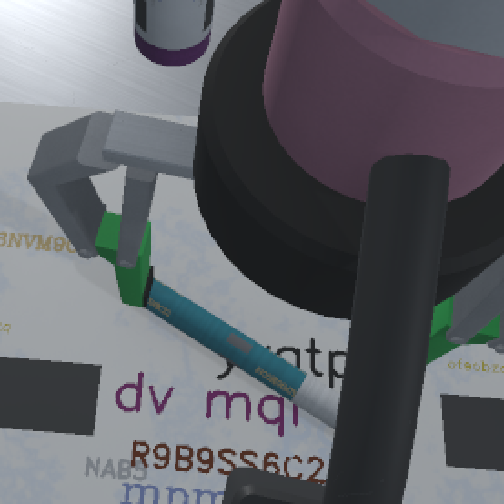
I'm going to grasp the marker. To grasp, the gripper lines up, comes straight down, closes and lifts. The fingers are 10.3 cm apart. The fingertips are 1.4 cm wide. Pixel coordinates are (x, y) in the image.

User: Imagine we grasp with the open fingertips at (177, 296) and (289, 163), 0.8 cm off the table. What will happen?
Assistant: A finger hits the marker on the way in.
